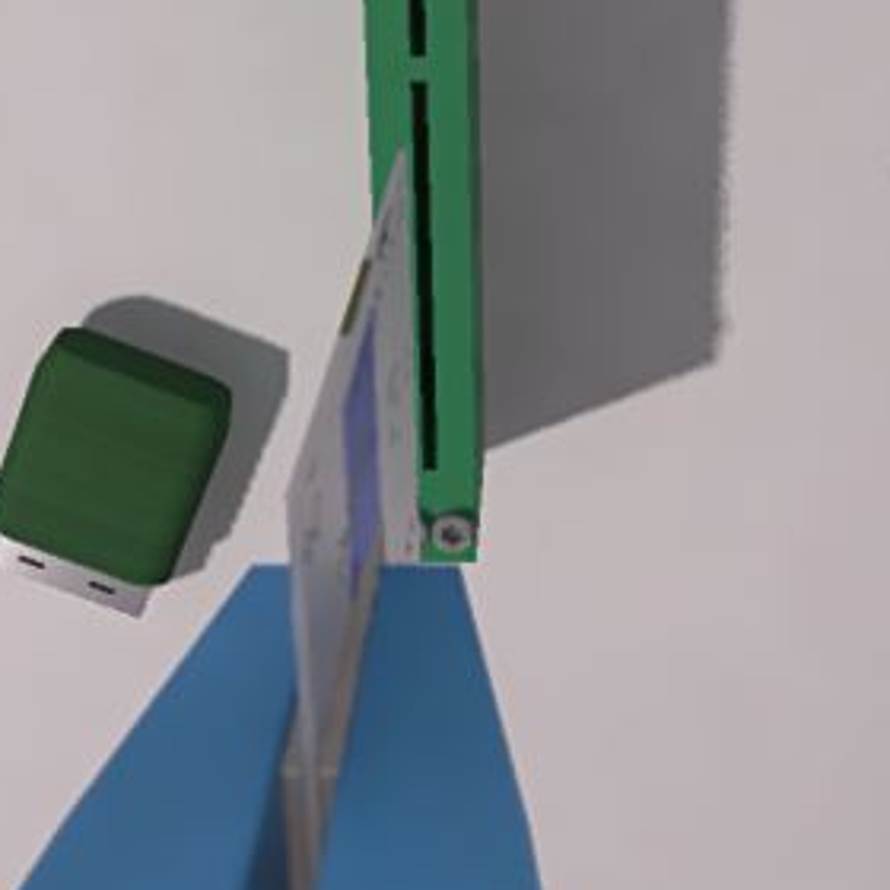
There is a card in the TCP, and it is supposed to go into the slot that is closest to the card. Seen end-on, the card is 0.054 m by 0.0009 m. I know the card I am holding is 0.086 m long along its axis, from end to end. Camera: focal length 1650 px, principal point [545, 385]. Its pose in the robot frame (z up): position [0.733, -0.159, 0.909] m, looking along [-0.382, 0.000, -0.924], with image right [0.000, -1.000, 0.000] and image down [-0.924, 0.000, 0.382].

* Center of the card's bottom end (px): [410, 377]
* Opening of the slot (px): [424, 284]
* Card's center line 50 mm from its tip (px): [367, 590]
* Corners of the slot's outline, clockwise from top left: [410, 83], [427, 83], [437, 468], [422, 468]
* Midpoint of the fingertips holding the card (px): [360, 628]
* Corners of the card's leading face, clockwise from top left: [398, 163], [407, 163], [420, 571], [413, 571]
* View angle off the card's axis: 23°
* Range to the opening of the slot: 22.4 cm
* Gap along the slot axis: 33 mm
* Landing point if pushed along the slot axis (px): [428, 285]
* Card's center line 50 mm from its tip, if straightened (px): [367, 590]
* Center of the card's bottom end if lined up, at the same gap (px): [405, 377]
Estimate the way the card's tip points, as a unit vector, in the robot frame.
[0.00, 0.00, -1.00]
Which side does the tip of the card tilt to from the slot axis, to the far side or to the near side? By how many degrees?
0°
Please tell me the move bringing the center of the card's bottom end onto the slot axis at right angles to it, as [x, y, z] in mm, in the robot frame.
[0.0, 0.5, 0.0]
